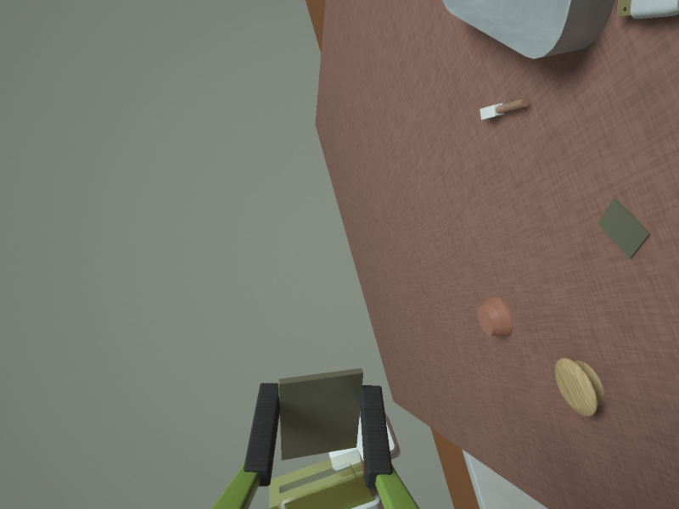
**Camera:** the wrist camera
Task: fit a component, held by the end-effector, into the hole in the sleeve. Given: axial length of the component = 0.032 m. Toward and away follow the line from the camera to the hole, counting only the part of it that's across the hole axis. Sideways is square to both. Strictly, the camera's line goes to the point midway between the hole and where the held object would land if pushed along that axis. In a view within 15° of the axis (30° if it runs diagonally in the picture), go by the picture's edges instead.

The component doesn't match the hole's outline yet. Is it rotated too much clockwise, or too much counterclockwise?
It's rotated too much counterclockwise.
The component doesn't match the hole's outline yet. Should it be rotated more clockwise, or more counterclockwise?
It should be rotated more clockwise.
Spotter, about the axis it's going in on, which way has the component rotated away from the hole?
Counterclockwise
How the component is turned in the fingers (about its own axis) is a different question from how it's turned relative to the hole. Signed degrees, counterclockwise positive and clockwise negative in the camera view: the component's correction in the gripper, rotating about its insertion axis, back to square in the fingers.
-12.4°
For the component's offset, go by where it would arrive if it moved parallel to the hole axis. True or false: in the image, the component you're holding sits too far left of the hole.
False
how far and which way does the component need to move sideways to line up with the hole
5.1 mm left
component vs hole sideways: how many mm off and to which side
5.1 mm, right
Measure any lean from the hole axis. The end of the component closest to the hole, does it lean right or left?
It leans left.
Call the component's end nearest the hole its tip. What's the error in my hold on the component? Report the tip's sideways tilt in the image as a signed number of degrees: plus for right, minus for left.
-18.6°
